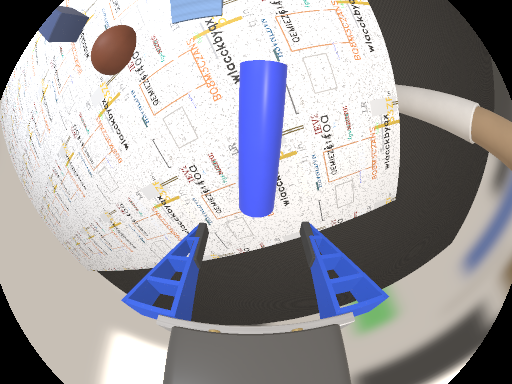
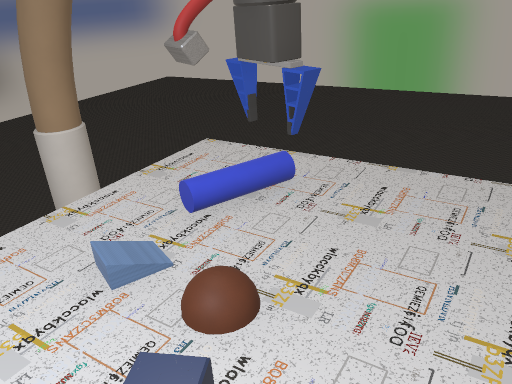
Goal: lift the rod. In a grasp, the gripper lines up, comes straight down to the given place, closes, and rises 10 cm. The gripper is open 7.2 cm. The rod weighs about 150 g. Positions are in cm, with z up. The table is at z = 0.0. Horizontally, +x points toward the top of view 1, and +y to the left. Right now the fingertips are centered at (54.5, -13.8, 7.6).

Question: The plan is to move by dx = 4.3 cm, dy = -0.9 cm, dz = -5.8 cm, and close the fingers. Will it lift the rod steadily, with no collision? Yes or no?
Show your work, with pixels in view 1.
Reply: Open fingertips: (224, 149) and (301, 149)
Their height above the table: 1.8 cm
Way in: clear.
The fingers overlap it by 2.0 cm from their tips.
Width at the pads: 3.8 cm
Once gripped, the pads press on it head-on.
Weight: about 150 g
Center of mass: (259, 143), 0.5 cm horizontally from the middle of where it's gripped
The pads can hold that.
Answer: Yes

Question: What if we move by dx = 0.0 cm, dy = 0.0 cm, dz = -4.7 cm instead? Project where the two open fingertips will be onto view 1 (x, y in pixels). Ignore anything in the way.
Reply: (217, 194) and (289, 193)

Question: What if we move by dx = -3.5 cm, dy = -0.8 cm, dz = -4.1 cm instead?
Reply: (228, 224) and (293, 222)

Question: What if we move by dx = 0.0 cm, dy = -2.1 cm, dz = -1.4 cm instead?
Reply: (236, 216) and (320, 214)

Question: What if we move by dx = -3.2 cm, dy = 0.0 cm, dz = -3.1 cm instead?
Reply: (219, 228) and (288, 227)

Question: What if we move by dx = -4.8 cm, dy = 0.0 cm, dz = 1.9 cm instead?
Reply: (215, 278) and (294, 277)

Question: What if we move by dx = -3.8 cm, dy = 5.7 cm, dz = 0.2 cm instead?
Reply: (161, 253) and (231, 258)

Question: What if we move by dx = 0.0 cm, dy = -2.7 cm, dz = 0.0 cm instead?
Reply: (242, 228) and (331, 224)

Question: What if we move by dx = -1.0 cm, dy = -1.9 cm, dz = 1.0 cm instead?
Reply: (231, 246) and (322, 242)
